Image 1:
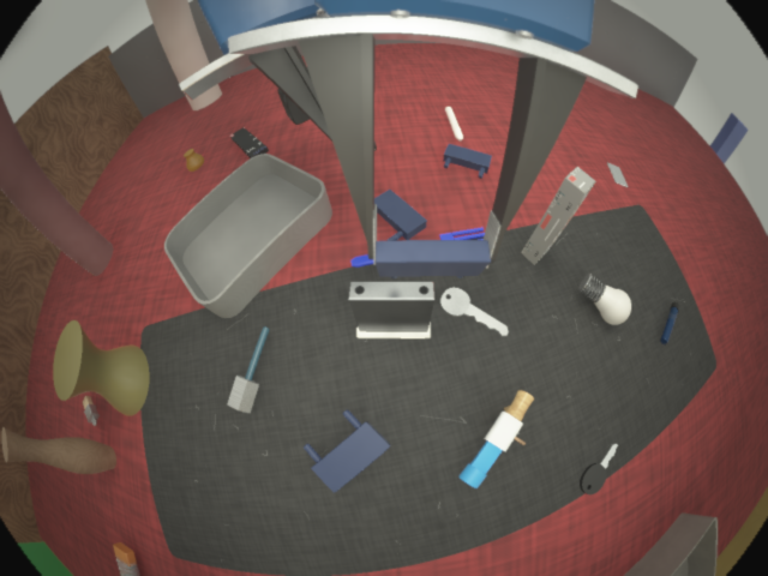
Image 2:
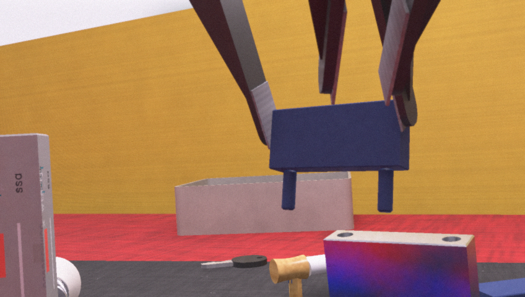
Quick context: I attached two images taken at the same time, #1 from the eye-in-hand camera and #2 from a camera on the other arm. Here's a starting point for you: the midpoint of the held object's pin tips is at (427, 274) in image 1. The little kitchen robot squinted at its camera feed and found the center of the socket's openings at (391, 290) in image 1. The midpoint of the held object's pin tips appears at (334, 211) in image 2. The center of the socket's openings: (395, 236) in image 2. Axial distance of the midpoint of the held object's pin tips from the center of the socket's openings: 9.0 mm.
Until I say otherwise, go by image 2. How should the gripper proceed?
Tilt the held object's back end 7.9° left and 17.4° towards the camera, pivoting on its leading end. Shift the held object 18.4 mm right and 3.9 mm towards the camera. Then slide it straight in.
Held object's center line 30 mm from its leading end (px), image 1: (432, 254)
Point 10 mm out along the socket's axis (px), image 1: (390, 279)
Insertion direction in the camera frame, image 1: [0.05, 0.53, 0.84]
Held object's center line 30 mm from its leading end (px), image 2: (337, 121)
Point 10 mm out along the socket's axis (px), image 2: (392, 205)
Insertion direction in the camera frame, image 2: [0.12, 0.99, 0.10]
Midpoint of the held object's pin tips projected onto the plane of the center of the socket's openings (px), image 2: (337, 237)
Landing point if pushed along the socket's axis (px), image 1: (425, 284)
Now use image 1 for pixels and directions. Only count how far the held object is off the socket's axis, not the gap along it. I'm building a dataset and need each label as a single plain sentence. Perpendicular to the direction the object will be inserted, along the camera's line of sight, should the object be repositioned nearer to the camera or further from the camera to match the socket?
It should be repositioned nearer to the camera.
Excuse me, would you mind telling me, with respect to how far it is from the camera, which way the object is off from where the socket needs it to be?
Too far from the camera
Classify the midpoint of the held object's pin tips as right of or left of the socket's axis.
Right
